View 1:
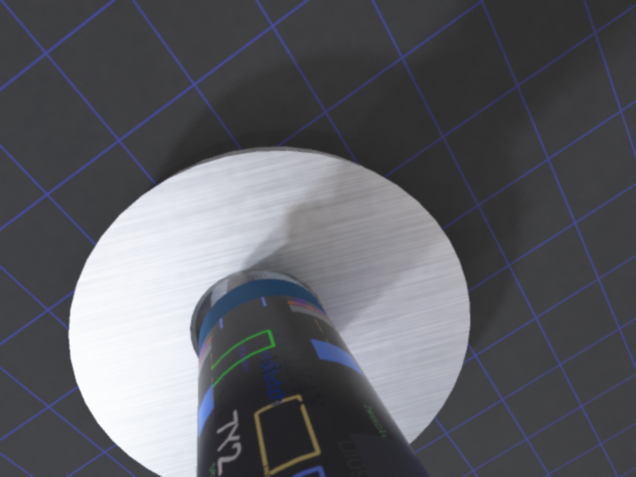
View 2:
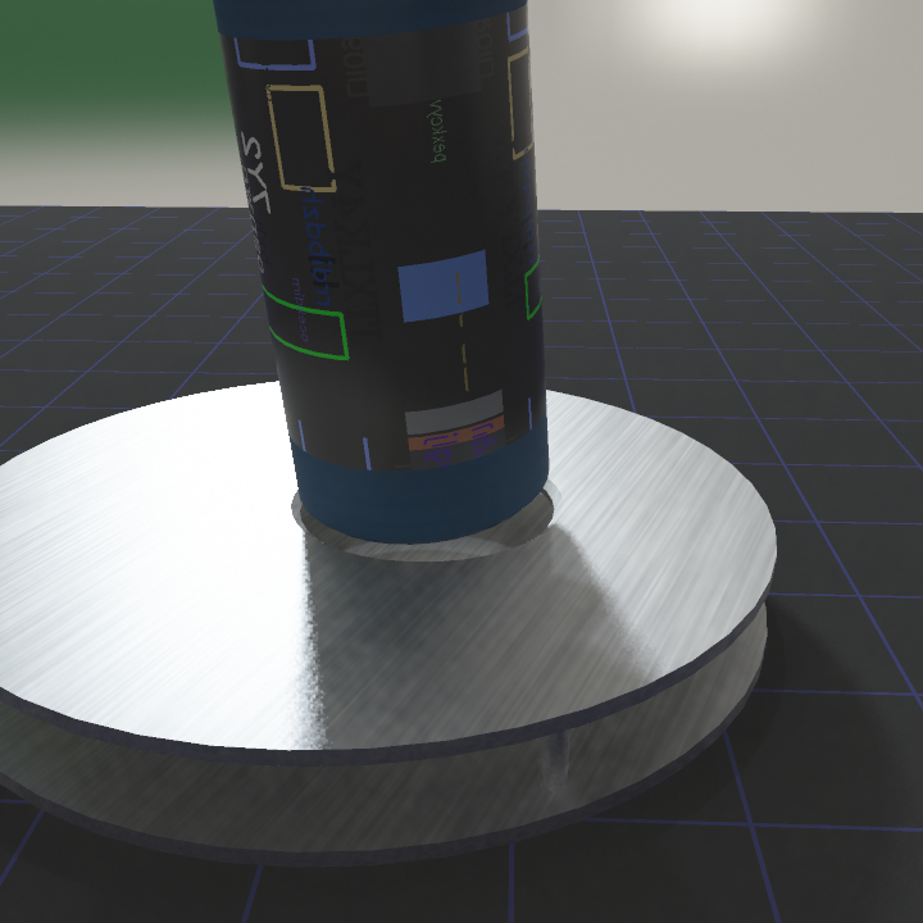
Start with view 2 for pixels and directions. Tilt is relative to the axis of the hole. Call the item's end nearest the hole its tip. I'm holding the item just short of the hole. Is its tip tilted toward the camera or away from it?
Away from the camera.
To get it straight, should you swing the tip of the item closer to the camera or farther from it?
closer
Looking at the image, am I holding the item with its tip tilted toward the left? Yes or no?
No
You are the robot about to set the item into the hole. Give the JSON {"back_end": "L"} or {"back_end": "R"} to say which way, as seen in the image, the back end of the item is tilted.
{"back_end": "L"}
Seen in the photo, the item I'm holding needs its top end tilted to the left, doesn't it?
No
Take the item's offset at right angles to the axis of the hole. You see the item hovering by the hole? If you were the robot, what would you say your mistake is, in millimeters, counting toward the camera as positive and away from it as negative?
+2 mm
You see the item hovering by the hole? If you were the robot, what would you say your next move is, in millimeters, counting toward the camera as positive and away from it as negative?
-2 mm
